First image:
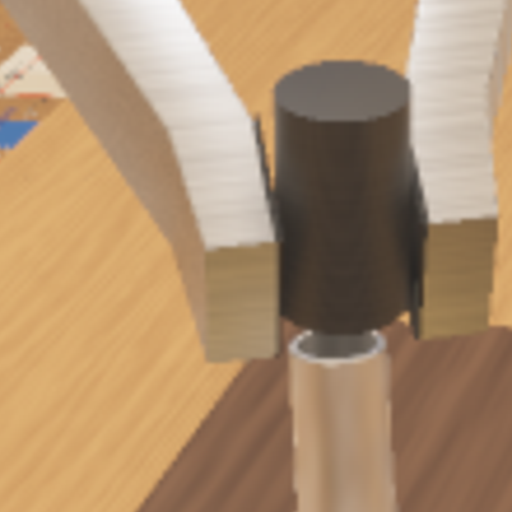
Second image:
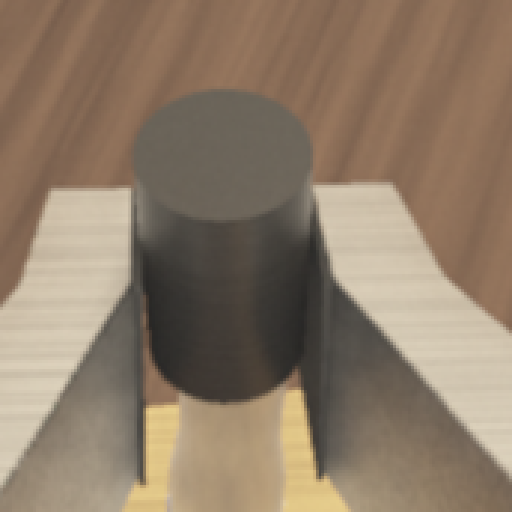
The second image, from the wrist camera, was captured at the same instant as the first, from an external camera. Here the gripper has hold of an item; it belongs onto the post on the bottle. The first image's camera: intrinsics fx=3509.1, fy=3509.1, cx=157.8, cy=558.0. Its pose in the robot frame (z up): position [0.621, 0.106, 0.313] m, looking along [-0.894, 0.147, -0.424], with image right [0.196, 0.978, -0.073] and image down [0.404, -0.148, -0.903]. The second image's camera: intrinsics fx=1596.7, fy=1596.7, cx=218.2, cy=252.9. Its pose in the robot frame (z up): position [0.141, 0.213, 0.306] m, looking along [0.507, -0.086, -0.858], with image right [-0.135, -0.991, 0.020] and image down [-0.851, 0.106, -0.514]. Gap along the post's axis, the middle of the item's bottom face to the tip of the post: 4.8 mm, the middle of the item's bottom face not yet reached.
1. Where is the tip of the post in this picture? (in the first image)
(337,343)
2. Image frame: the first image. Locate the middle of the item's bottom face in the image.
(342,303)
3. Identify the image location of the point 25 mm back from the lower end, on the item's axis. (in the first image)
(342,123)
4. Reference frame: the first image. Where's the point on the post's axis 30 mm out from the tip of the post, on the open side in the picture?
(324,114)
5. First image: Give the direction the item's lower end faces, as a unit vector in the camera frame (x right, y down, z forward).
[0.03, 0.83, 0.55]
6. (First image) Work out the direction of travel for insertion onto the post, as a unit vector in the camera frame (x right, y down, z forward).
[0.07, 0.90, 0.42]
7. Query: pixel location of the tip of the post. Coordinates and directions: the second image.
(234,349)
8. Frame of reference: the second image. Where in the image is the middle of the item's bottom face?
(226,340)
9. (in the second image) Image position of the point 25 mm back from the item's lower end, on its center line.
(223,184)
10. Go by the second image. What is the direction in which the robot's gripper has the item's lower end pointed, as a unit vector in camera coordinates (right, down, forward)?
[0.02, 0.64, 0.77]
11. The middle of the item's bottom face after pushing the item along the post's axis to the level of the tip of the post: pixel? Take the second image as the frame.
(225,361)
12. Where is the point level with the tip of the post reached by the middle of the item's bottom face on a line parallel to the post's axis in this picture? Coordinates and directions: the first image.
(344,338)
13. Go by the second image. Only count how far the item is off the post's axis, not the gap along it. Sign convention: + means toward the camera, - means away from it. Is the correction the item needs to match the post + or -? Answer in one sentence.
The correction is -.
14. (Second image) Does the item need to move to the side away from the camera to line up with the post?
Yes
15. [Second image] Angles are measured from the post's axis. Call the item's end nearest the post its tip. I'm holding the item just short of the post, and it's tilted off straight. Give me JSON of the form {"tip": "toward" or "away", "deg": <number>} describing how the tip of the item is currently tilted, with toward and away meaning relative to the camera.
{"tip": "toward", "deg": 9}
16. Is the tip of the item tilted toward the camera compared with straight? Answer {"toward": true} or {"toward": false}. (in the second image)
{"toward": true}
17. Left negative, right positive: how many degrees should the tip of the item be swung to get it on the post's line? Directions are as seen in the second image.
-2°
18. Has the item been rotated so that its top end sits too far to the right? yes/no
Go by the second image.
no
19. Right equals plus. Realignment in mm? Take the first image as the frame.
-0.9 mm
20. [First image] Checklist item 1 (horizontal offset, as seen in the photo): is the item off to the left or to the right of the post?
Right
